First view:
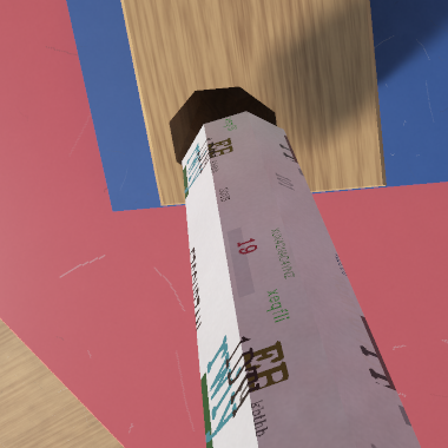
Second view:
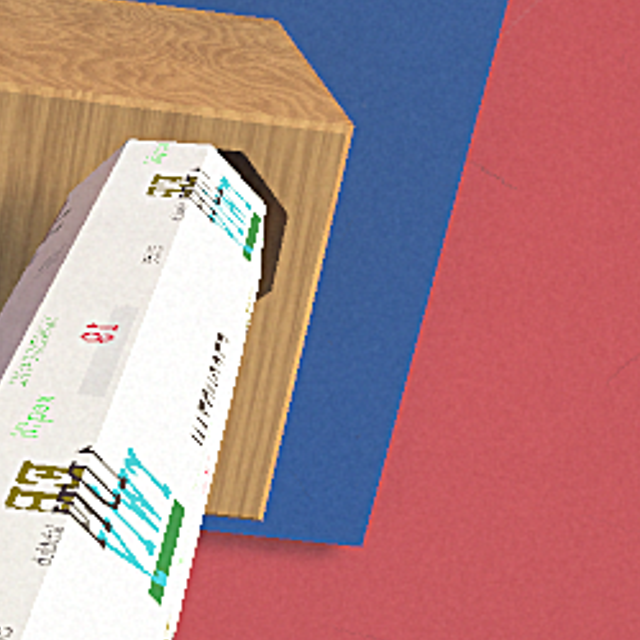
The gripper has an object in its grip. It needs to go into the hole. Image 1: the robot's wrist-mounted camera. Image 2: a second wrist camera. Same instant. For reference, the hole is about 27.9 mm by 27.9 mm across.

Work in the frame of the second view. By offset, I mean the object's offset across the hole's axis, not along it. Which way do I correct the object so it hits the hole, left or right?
right

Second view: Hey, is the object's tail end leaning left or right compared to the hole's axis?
left

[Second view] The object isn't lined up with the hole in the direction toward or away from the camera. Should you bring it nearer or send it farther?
Farther

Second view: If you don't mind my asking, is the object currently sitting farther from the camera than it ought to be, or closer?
closer
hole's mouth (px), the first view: (225, 137)
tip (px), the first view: (239, 164)
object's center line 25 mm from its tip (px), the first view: (250, 208)
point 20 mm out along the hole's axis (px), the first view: (214, 174)
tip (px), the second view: (165, 236)
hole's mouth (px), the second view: (184, 241)
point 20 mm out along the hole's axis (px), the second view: (200, 291)
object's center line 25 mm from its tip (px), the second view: (137, 305)
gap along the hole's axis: 9 mm
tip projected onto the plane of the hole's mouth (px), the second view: (158, 214)
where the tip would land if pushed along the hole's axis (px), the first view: (243, 147)
